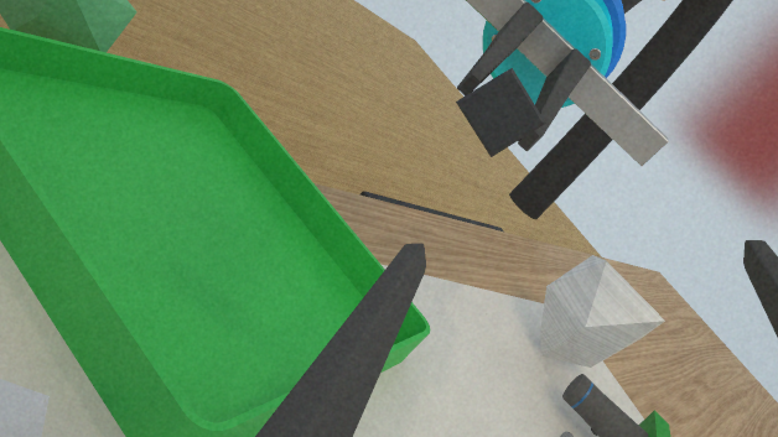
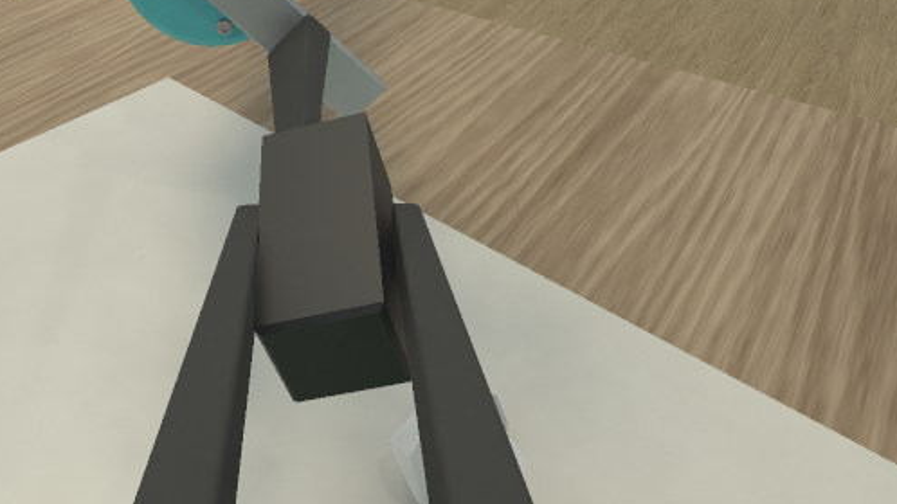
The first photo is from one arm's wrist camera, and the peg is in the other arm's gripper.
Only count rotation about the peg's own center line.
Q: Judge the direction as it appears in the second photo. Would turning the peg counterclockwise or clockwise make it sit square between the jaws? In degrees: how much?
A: clockwise, 15.6°
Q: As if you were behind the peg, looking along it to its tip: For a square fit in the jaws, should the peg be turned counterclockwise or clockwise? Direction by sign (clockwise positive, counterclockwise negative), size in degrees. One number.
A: 15.6
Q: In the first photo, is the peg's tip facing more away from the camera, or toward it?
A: toward
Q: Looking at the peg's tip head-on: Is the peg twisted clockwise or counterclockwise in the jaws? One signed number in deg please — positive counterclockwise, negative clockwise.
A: -15.6
